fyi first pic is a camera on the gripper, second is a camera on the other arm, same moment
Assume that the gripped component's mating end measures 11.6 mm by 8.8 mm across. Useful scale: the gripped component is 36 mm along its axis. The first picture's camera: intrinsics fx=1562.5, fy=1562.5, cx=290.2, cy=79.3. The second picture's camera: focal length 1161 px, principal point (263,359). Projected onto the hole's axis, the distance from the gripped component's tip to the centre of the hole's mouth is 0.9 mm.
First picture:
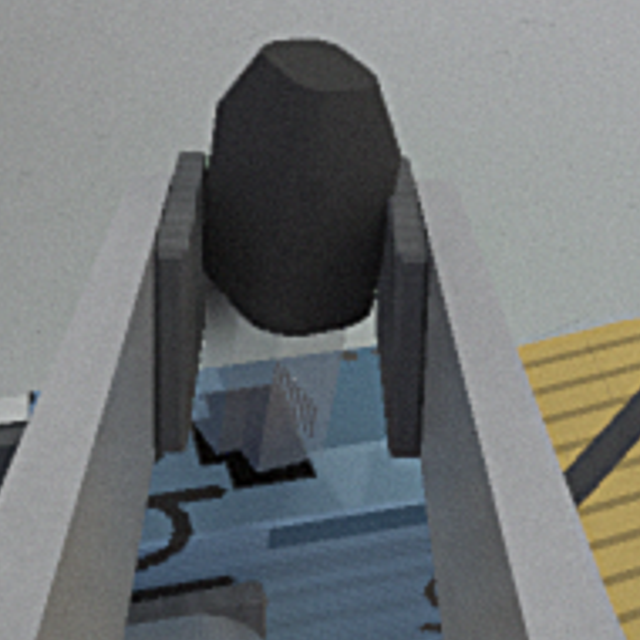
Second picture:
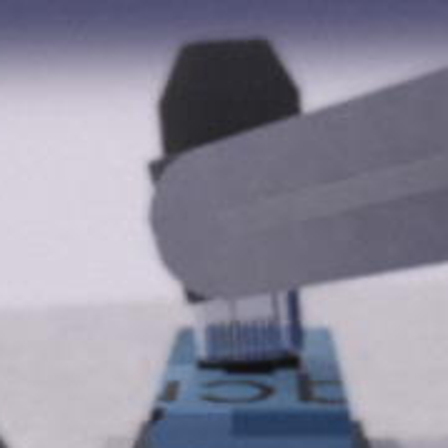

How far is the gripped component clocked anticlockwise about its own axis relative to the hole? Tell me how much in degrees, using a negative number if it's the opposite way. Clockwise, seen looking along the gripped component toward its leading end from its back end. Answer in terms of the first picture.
13.5
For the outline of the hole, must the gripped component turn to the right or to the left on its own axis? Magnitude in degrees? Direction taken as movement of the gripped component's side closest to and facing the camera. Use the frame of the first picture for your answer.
13.5° left
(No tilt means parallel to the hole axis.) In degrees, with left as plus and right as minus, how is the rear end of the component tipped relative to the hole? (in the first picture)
-4.8°
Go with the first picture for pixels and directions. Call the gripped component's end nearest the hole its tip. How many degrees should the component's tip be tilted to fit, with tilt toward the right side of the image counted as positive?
4.8°
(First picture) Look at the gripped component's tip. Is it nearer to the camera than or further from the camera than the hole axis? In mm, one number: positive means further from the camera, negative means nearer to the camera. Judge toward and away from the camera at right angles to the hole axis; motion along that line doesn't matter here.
0.0
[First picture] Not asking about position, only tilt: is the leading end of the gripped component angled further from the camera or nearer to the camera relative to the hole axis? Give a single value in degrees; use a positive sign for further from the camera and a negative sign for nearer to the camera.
-6.5
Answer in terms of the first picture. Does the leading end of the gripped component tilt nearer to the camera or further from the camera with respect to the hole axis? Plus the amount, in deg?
6.5° nearer
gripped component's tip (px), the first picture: (258,427)
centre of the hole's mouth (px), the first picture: (258,434)
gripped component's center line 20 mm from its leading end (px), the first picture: (290,235)
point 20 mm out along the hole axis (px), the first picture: (269,256)
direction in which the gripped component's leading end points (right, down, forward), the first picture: [-0.14, 0.90, 0.40]
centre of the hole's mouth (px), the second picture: (250,362)
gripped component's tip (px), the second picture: (250,355)
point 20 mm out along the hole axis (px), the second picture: (249,192)
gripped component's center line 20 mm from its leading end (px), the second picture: (235,185)
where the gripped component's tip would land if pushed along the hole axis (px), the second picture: (250,362)
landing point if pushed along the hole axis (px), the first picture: (258,434)
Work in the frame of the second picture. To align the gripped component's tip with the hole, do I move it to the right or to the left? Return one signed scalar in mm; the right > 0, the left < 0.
0.0
